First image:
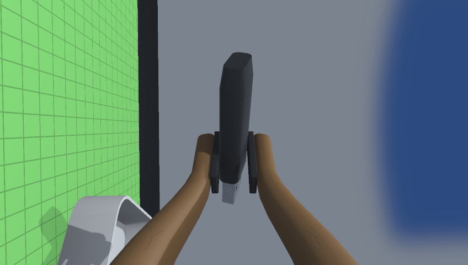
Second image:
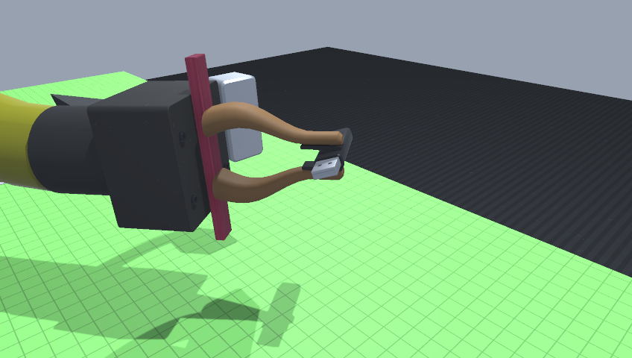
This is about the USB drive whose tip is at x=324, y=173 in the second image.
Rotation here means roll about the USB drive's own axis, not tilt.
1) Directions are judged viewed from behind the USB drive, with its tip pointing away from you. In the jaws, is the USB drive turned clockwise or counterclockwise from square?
clockwise
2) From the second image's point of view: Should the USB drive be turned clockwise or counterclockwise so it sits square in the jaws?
clockwise
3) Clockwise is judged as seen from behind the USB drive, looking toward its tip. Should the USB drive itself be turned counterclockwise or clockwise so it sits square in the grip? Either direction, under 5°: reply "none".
counterclockwise
